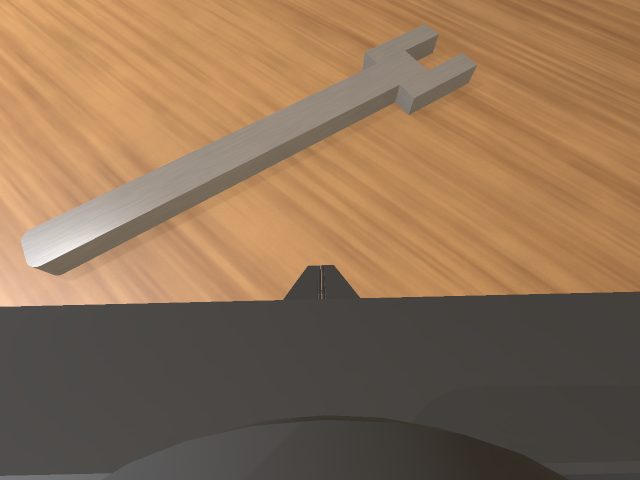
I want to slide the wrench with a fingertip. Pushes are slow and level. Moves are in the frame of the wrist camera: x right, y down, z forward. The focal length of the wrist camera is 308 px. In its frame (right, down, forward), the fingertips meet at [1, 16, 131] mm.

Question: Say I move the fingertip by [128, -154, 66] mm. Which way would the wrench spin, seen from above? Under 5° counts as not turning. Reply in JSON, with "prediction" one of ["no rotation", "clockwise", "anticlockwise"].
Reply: {"prediction": "no rotation"}

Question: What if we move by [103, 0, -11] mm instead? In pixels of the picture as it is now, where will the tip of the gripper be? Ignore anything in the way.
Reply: [583, 280]
